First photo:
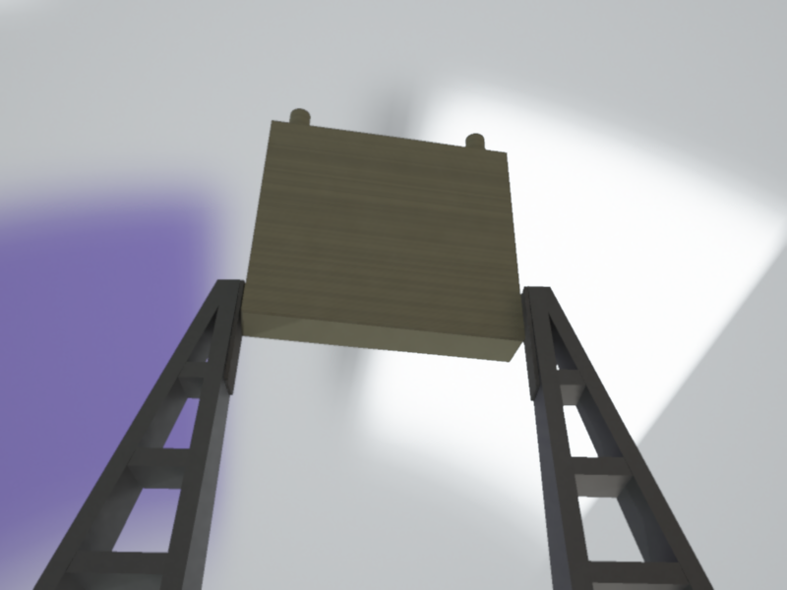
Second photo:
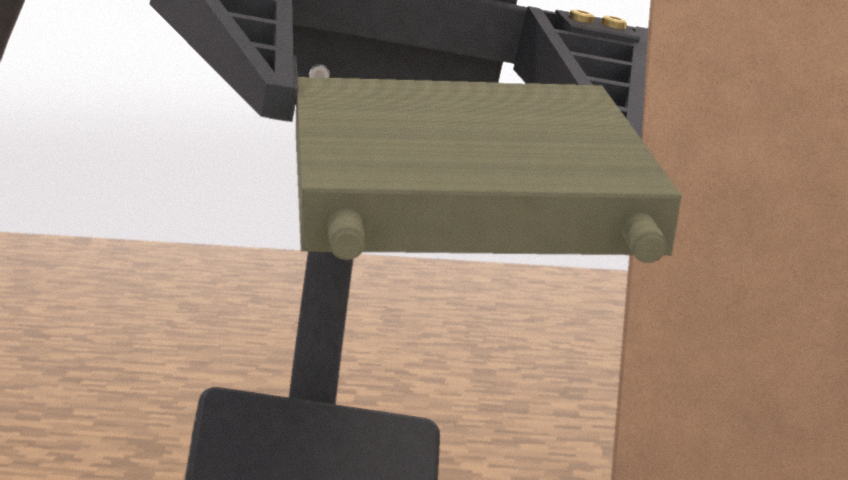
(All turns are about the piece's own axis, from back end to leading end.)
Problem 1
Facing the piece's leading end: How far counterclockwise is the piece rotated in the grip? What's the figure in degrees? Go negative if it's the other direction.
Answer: 8

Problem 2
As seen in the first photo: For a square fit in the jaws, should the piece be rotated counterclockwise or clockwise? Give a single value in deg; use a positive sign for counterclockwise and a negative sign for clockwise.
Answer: 8

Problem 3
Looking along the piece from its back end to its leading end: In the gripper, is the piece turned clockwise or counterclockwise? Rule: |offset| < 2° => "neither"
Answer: clockwise

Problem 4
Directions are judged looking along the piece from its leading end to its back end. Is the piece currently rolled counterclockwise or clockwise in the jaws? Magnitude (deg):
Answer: 8° counterclockwise
